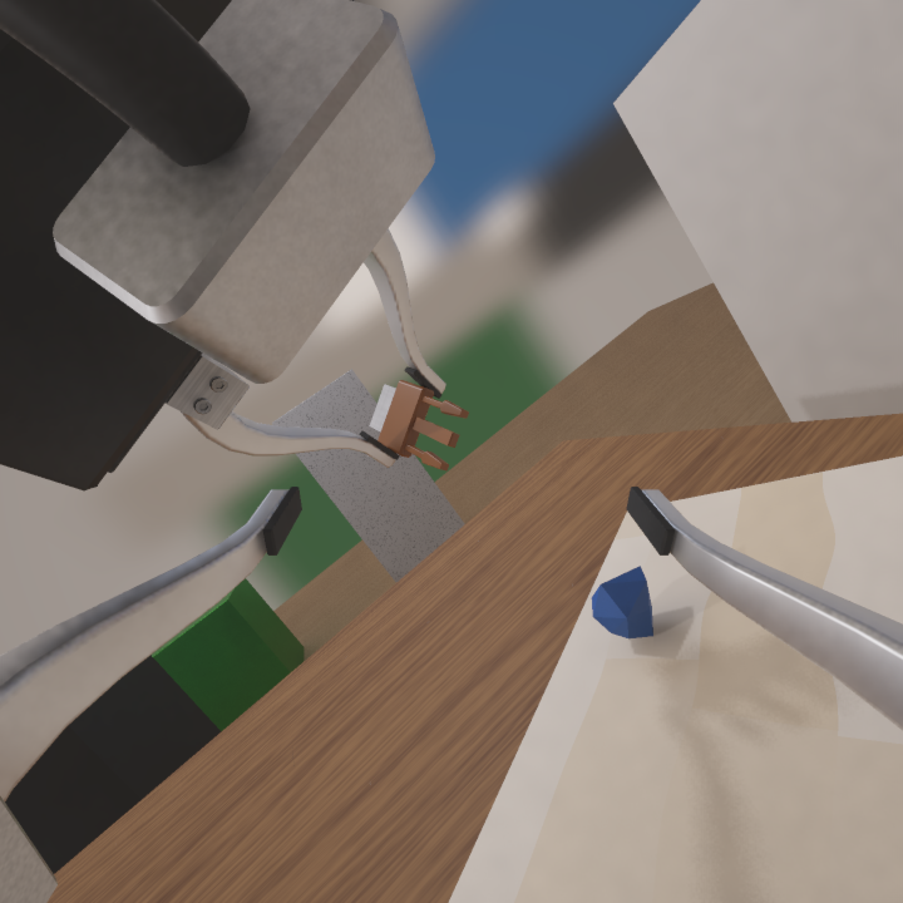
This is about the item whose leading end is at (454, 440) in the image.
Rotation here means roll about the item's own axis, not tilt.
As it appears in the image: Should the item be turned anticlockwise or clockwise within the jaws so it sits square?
clockwise
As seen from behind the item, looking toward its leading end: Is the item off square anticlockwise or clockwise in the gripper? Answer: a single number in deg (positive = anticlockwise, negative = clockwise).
-17
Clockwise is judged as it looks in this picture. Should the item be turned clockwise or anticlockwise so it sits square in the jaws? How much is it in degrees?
clockwise, 17 degrees
